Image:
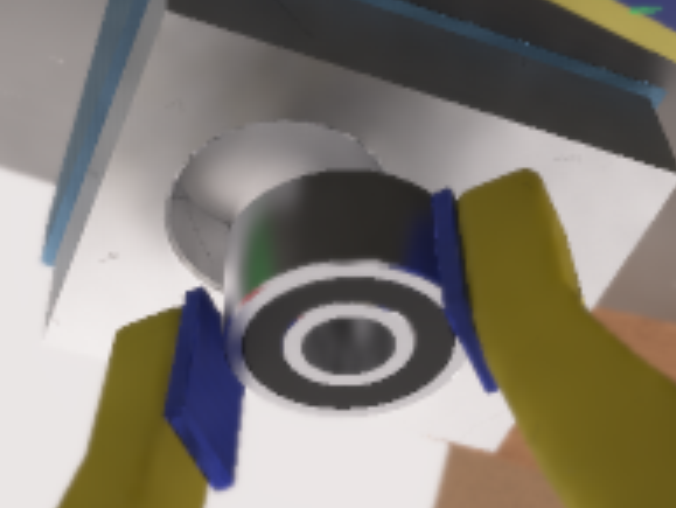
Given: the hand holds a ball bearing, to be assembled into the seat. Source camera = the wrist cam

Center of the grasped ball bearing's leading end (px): [343, 253]
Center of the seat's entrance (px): [282, 217]
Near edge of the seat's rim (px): [275, 124]
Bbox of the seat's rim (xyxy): [169, 124, 395, 301]
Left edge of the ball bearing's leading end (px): [225, 259]
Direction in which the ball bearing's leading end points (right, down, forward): [-0.05, -0.73, 0.69]
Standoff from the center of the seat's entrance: 8.7 mm
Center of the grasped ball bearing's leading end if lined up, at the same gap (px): [285, 277]
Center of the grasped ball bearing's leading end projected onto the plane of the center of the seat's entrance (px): [338, 194]
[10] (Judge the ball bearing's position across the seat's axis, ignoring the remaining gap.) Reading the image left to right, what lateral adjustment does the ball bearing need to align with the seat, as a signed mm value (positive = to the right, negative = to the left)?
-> -5.4 mm
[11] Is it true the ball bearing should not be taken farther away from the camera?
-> No
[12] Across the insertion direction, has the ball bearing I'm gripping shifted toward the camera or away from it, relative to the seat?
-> It has shifted toward the camera.
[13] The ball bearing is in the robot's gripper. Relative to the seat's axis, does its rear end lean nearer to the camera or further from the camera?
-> Further
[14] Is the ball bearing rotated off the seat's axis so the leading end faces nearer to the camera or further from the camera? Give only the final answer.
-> Nearer
